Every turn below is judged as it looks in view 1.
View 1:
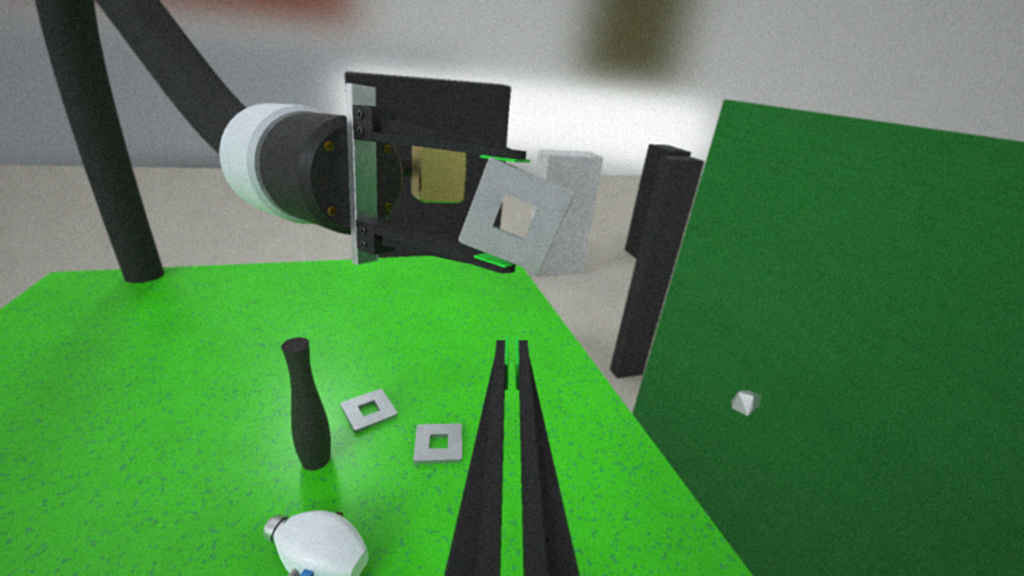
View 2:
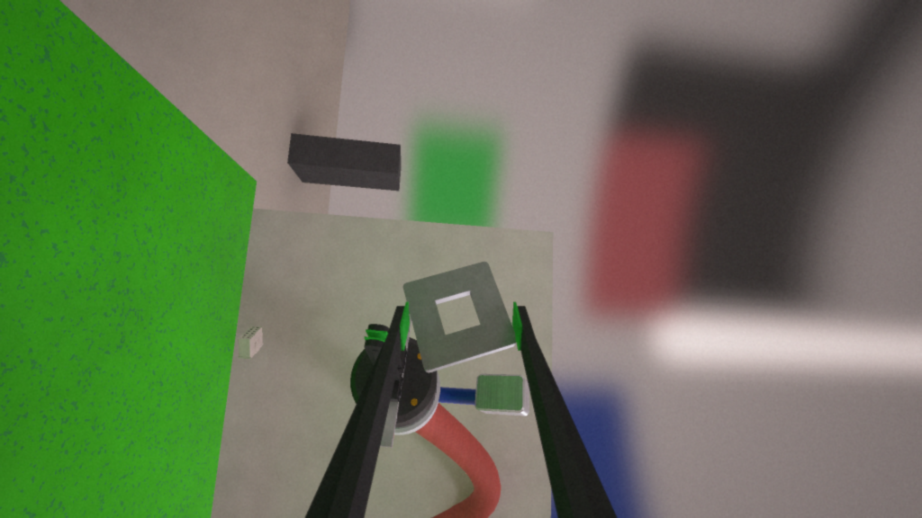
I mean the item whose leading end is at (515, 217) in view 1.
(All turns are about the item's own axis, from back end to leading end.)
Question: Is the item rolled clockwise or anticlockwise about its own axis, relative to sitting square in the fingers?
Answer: Clockwise
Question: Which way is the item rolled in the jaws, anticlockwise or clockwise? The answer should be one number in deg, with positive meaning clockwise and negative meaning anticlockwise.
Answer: 17
